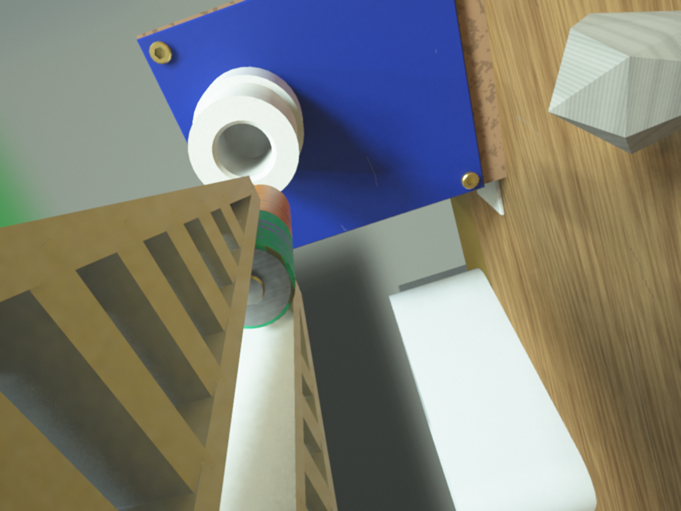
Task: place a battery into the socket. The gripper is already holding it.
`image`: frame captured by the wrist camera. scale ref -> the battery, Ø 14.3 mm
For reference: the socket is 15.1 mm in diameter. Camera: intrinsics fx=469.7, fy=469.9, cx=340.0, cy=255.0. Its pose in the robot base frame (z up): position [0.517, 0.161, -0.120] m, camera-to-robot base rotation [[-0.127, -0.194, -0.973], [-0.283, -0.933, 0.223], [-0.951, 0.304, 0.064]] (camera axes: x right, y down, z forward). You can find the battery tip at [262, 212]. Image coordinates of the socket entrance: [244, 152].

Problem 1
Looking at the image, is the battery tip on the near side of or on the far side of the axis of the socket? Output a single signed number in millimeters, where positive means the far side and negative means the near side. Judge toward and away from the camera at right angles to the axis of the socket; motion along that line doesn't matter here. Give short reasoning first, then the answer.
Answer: Tip at [262, 212], socket at [244, 152]
Gap along the axis ≈ 16.8 mm
Pushed straight in, it lands at [264, 187]
Its miss has a component of 30.6 px to the far side
Scale that way ≈ 3.43 px/mm
Offset = 30.6 / 3.43 = 8.9 mm
=> 8.9
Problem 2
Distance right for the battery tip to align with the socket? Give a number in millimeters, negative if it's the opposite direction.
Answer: -7.1
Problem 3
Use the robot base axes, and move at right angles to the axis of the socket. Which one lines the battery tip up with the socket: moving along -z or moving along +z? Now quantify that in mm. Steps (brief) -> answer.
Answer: Move right ≈ -7.1 mm, along [-0.36, -0.38, -0.85]
Move to the far side ≈ -8.9 mm, along [-0.58, -0.62, 0.52]
z: -7.1 × -0.85 + -8.9 × 0.52 = 1.4 mm
=> 1.4 mm +z
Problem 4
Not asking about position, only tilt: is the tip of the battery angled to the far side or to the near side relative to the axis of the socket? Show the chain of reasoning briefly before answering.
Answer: Tip at [262, 212]
30 mm back along its center line: [255, 248]
If it were straight, that would be at [255, 275]
The difference has a component of 25.0 px to the near side
At about 4.43 px/mm, that's 25.0 / 4.43 = 5.6 mm
Its back end leans asin(5.6 / 30) = 11° that way, so its tip points to the far side
=> Far side
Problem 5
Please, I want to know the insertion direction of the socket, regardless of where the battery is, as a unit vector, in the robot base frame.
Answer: [-0.73, 0.68, 0.00]
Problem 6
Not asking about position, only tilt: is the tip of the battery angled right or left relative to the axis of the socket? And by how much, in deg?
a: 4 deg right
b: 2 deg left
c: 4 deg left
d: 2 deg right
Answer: d
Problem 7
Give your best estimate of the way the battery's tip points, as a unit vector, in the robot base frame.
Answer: [-0.84, 0.54, 0.07]
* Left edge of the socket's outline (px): [216, 146]
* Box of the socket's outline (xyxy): [215, 124, 272, 178]
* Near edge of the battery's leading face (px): [267, 184]
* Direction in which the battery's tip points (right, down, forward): [-0.12, -0.32, 0.94]
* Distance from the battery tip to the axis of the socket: 11.4 mm
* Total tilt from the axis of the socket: 11 deg
